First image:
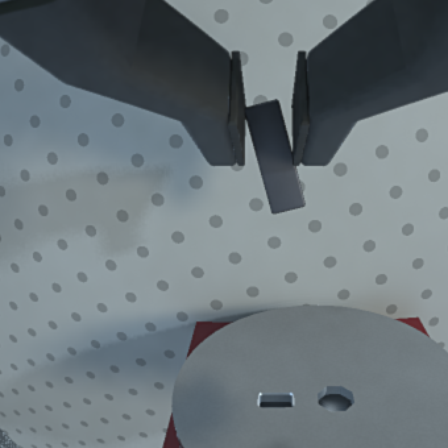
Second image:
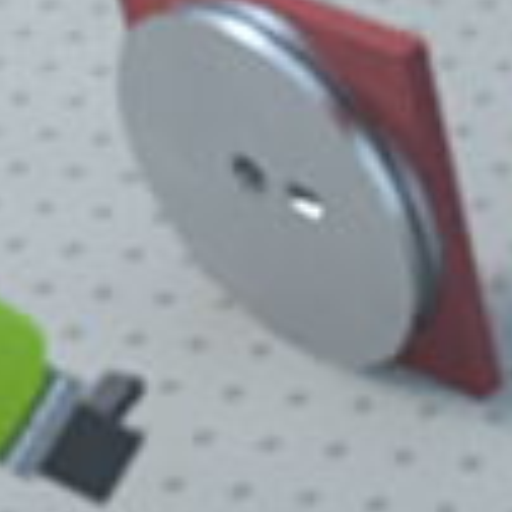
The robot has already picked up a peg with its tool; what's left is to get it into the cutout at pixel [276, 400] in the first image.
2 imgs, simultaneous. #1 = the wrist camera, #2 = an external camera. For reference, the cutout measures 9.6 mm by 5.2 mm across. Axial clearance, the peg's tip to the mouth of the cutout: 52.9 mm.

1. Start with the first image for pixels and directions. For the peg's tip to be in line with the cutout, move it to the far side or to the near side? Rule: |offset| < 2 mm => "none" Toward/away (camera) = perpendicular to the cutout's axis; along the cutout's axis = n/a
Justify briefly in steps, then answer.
The first image: tip at (288, 208), cutout at (276, 400)
The second image: tip at (128, 379), cutout at (303, 198)
Let g be the gap along the axis, d the offset away from the first image's camera, and s the offset to the right in the first image
s ≈ 2.5 mm
In the first image it looks 48.2 mm out along the axis: 0.68 g + 0.73 d - 0.01 s = 48.2
In the second image it looks 11.0 mm across the axis (down is positive): 0.76 d - 0.65 s = 11.0
Solving: g = 53.1 mm, d = 16.6 mm
Answer: Near side
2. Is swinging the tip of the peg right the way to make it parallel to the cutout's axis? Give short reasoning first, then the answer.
Tip at (288, 208)
20 mm back along its center line: (269, 134)
If it were straight, that would be at (289, 132)
The difference has a component of 20.6 px left
At about 3.99 px/mm, that's 20.6 / 3.99 = 5.2 mm
Its back end leans asin(5.2 / 20) = 15° that way, so its tip points right
Answer: No
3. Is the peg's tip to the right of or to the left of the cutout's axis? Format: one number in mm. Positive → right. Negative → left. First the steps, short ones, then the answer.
Tip at (288, 208), cutout at (276, 400)
Gap along the axis ≈ 52.9 mm
Pushed straight in, it lands at (285, 363)
Its miss has a component of 8.1 px right
Scale that way ≈ 3.28 px/mm
Offset = 8.1 / 3.28 = 2.5 mm
Answer: 2.5
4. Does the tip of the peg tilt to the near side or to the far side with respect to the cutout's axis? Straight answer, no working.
Near side
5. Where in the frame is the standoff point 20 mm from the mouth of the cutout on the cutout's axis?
(276, 348)
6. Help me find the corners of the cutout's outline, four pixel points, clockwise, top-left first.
(259, 393), (292, 393), (293, 406), (259, 406)
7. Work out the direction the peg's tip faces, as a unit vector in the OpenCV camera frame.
[0.26, 0.94, 0.23]
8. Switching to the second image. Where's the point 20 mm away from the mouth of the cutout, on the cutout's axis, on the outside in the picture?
(235, 243)
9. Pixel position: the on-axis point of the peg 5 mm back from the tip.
(114, 394)
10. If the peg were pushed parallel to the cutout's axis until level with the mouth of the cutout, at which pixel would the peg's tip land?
(309, 253)
